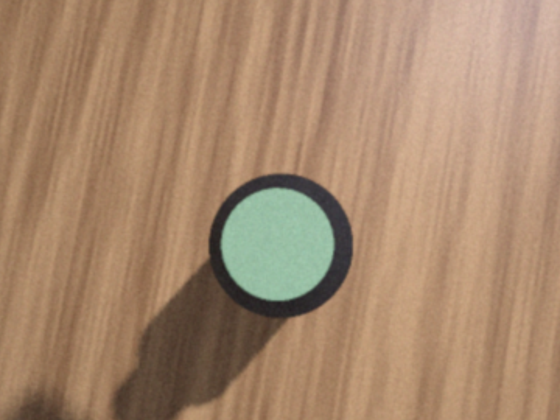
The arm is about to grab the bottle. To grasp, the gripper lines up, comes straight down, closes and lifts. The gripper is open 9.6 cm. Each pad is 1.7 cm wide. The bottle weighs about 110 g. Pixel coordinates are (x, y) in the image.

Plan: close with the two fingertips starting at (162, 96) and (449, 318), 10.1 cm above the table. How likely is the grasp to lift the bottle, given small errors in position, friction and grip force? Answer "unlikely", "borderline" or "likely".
borderline
